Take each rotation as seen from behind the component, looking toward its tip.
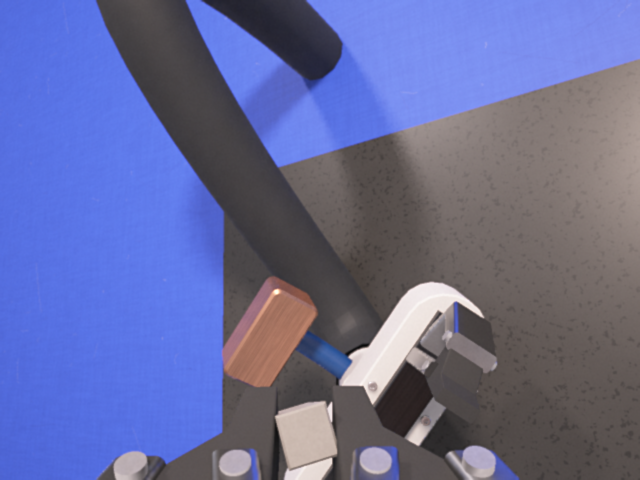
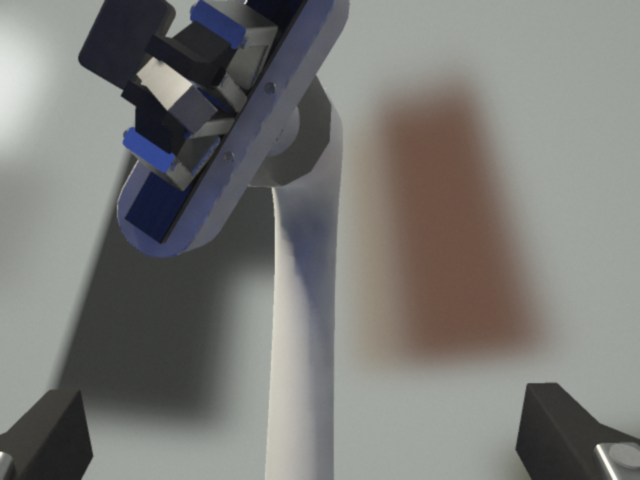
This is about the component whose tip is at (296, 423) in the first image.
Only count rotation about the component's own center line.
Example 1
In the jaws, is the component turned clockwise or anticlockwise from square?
Anticlockwise
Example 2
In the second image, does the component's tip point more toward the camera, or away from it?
Toward
